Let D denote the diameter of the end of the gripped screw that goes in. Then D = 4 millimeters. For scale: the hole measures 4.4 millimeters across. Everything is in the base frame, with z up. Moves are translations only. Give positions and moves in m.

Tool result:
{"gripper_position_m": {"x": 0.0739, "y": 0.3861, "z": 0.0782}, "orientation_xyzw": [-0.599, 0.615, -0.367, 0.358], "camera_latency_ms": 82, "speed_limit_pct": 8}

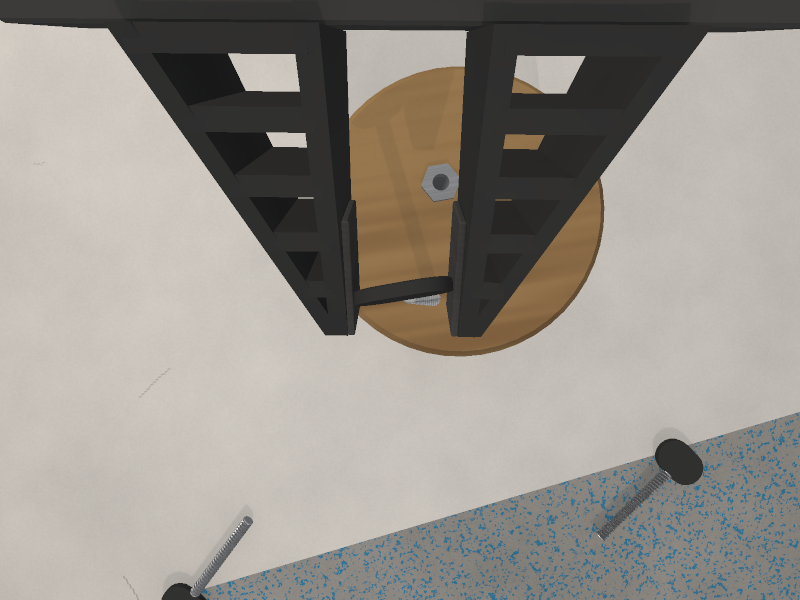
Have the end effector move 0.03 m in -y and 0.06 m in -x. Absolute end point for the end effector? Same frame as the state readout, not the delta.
{"x": 0.0139, "y": 0.3561, "z": 0.0782}
